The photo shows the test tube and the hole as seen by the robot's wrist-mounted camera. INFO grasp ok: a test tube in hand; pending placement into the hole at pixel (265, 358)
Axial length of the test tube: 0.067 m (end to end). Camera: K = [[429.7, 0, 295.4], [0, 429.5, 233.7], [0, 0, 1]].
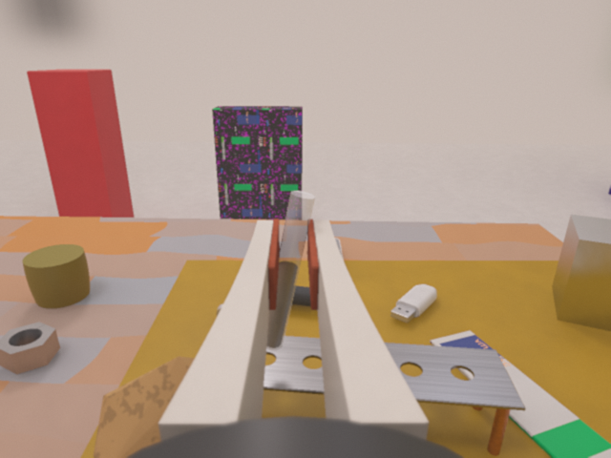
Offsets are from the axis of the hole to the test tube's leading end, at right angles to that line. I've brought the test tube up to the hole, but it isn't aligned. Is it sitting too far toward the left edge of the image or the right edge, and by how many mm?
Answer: The right edge, 2.9 mm

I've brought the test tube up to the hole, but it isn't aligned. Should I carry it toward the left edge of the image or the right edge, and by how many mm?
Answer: The left edge, 2.9 mm

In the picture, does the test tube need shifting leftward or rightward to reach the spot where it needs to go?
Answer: It needs shifting leftward.

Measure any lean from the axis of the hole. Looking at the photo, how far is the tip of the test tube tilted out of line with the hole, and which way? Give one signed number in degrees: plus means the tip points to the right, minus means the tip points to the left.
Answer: -11°

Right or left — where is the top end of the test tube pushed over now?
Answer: It is pushed over to the right.

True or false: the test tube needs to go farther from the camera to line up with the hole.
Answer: True

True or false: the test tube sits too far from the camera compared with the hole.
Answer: False

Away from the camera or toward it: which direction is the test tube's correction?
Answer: Away from the camera.
